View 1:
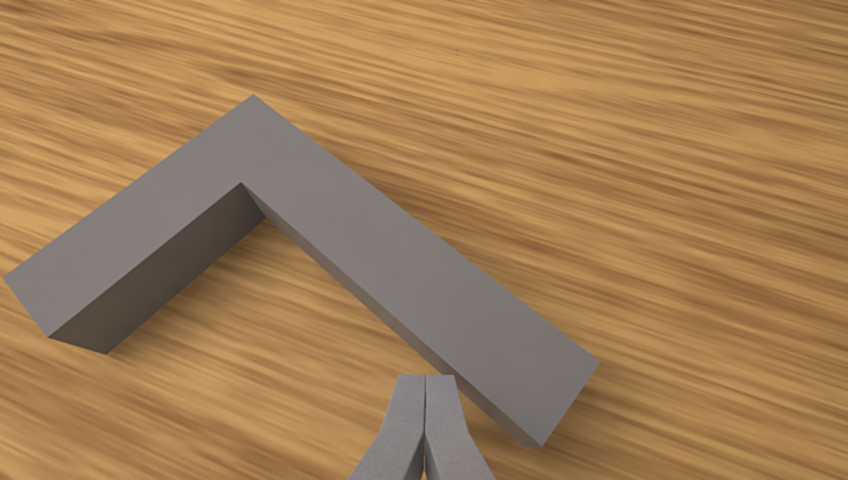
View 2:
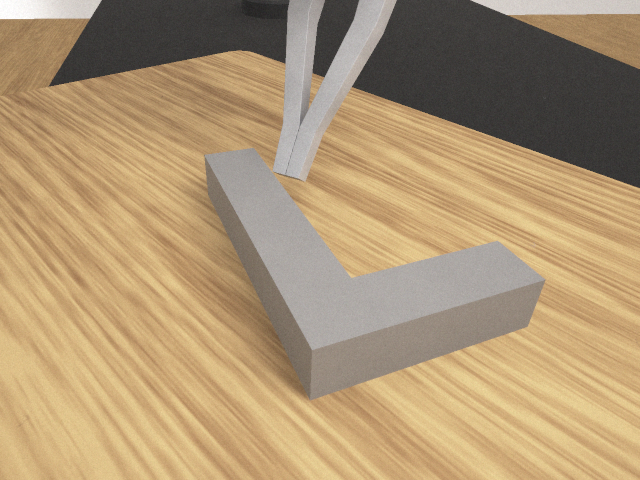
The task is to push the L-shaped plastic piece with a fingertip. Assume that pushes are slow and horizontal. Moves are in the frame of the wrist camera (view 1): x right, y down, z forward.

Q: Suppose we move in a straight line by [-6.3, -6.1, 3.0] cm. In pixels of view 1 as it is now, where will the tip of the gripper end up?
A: [240, 181]

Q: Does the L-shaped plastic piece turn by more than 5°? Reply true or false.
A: false
